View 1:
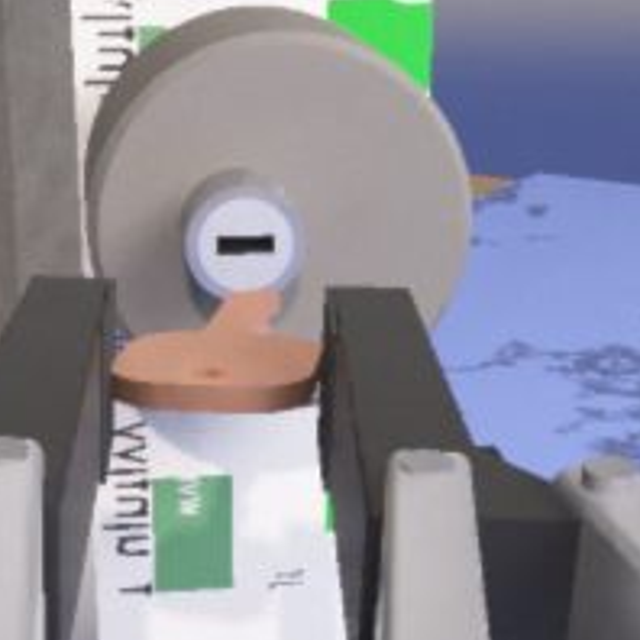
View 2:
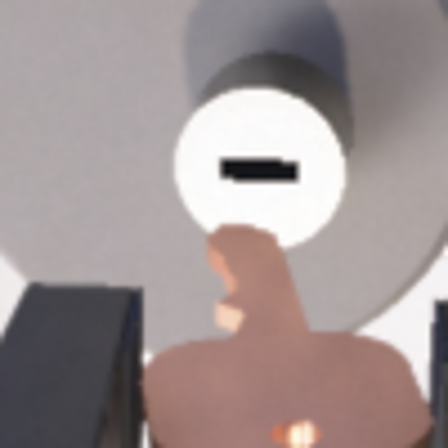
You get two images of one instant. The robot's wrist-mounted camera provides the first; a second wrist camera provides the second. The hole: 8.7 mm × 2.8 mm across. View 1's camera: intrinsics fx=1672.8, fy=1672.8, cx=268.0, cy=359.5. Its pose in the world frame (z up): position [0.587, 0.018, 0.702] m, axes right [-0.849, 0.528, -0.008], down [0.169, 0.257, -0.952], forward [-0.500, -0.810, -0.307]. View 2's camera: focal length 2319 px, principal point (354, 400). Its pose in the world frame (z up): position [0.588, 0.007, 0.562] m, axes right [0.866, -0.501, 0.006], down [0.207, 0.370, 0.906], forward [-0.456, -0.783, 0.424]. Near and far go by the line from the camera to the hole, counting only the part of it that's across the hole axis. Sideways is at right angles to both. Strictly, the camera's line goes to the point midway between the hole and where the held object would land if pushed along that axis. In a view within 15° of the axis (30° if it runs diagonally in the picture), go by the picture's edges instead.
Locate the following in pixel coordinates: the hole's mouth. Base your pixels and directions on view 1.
(245, 245)
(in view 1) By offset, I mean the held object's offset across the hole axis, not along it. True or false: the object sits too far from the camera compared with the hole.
True
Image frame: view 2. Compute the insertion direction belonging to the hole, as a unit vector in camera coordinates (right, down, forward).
[0.08, -0.42, 0.90]
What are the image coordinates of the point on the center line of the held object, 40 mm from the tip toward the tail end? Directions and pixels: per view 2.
(289, 430)
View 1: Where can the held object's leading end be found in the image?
(262, 296)
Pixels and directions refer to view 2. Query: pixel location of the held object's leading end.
(231, 231)
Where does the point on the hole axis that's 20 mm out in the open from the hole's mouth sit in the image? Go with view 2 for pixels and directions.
(234, 239)
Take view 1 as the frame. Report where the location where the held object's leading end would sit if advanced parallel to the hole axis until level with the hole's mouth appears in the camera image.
(245, 255)
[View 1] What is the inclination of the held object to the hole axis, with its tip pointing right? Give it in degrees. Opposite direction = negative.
12
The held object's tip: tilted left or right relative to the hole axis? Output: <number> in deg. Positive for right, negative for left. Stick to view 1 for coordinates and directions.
12
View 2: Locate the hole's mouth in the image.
(259, 170)
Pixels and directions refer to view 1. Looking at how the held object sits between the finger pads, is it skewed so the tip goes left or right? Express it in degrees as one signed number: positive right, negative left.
9
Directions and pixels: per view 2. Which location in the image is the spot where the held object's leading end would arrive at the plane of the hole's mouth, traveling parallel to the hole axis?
(259, 155)
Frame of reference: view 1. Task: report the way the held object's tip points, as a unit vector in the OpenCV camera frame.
[0.13, -0.26, 0.96]
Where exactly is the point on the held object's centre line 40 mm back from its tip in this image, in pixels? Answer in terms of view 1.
(213, 378)
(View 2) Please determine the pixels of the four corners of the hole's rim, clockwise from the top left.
(217, 156), (300, 158), (301, 183), (218, 182)
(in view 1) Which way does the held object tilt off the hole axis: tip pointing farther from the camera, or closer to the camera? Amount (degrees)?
Farther, 8°
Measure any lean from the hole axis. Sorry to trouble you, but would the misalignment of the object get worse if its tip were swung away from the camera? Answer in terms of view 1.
Yes
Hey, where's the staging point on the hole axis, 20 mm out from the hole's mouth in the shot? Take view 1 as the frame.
(260, 280)
